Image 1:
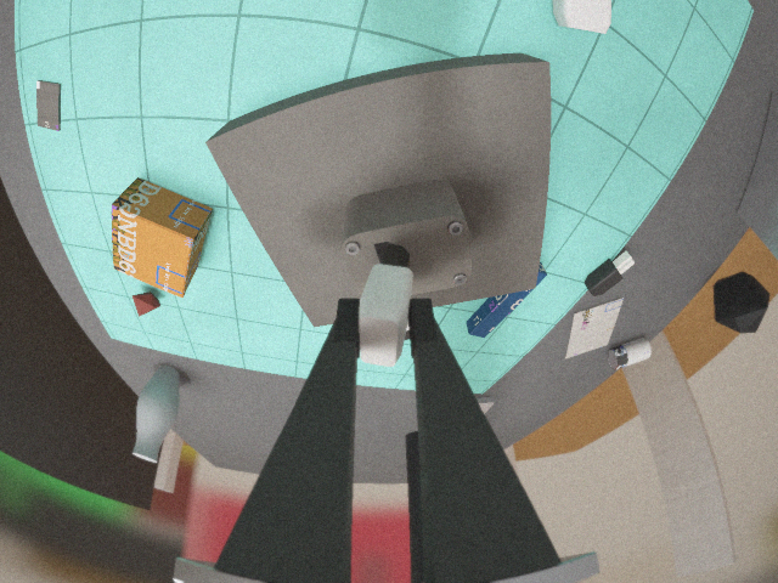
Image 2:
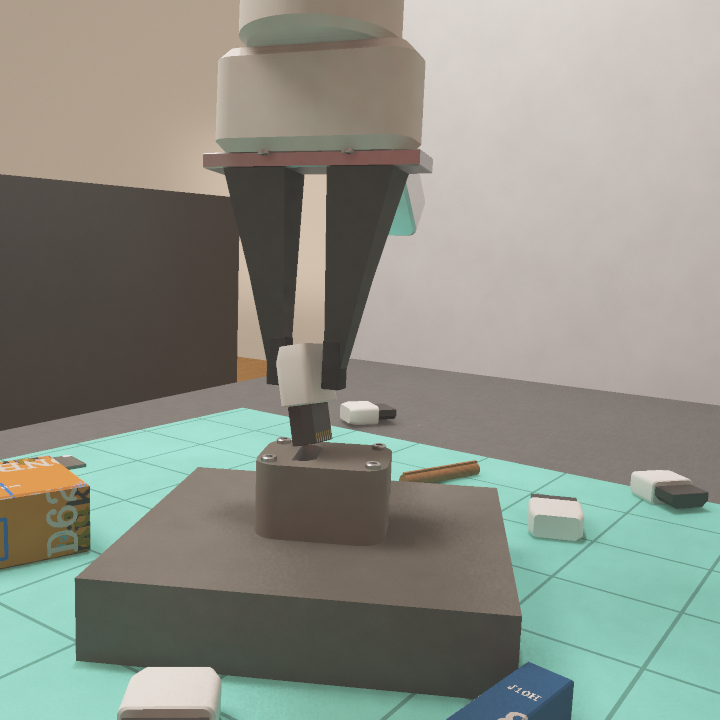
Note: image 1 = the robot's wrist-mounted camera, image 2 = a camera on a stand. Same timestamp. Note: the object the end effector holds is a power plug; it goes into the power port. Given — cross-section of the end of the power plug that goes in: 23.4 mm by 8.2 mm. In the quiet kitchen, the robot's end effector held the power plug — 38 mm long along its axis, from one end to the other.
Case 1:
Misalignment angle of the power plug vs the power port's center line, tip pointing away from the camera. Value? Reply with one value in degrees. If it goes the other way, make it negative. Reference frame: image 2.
-12
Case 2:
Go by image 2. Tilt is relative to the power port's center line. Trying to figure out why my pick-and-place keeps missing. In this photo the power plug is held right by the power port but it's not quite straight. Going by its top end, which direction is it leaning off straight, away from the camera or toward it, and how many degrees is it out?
Away from the camera, 12°
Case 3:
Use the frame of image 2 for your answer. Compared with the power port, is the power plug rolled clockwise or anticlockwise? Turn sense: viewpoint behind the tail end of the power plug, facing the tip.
clockwise
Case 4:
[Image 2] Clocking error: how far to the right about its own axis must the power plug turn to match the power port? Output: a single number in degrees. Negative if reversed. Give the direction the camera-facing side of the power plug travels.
14
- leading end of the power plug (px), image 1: [398, 270]
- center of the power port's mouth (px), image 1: [392, 264]
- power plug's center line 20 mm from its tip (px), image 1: [389, 304]
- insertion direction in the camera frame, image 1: [-0.02, -0.73, 0.68]
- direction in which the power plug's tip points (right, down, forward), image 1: [0.20, -0.63, 0.75]
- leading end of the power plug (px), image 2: [314, 442]
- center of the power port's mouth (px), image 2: [308, 452]
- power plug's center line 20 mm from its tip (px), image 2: [308, 391]
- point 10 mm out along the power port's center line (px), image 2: [309, 427]
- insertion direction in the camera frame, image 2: [-0.04, 0.99, 0.15]
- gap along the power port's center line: 0.0042 m
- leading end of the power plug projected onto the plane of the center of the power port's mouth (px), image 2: [314, 452]
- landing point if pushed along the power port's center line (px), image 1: [397, 263]
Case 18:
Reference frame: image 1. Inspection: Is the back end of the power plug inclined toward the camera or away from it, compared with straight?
The back end is inclined 8° toward the camera.
